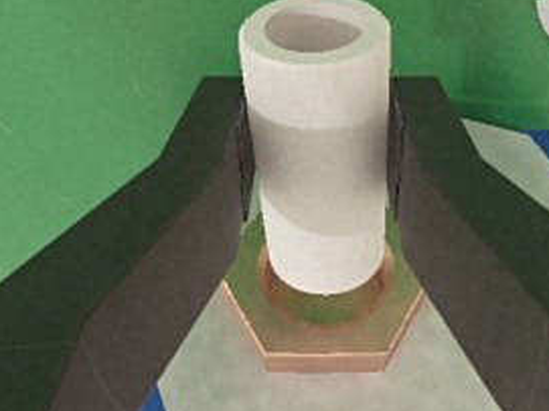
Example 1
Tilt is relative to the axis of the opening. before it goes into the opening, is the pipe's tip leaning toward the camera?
yes
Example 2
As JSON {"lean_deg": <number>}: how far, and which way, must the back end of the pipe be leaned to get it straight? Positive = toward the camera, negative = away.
{"lean_deg": 7}
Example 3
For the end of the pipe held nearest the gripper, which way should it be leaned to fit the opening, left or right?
right
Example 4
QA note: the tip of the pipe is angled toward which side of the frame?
Right
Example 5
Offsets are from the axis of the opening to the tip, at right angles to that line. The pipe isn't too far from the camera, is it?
No, it isn't.
